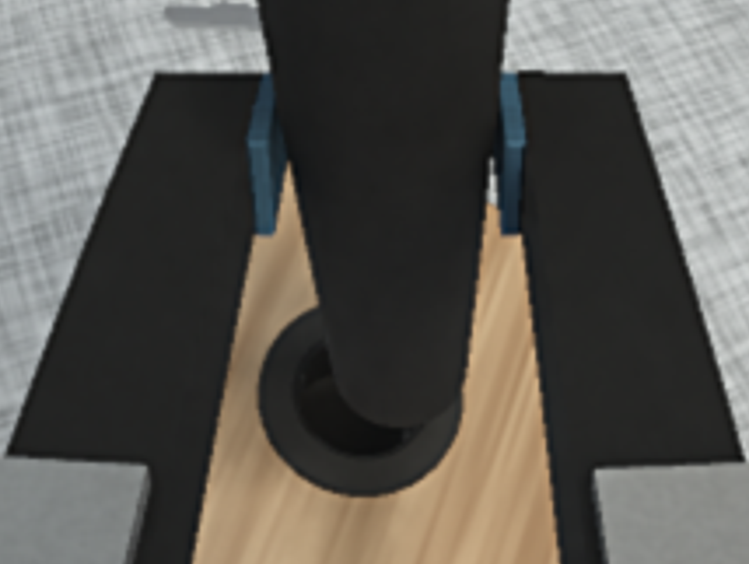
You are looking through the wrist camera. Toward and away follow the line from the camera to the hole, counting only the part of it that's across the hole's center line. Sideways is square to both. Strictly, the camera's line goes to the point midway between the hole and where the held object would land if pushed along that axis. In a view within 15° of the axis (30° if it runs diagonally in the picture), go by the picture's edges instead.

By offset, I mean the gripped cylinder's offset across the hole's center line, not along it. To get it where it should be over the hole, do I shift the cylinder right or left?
left
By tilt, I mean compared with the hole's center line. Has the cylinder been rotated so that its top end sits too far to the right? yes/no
no
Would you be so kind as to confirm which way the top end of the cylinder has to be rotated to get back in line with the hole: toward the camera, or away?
Away
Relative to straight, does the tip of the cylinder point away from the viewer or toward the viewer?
away
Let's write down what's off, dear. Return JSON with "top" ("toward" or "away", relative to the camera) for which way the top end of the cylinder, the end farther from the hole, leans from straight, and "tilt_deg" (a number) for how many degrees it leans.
{"top": "toward", "tilt_deg": 5}
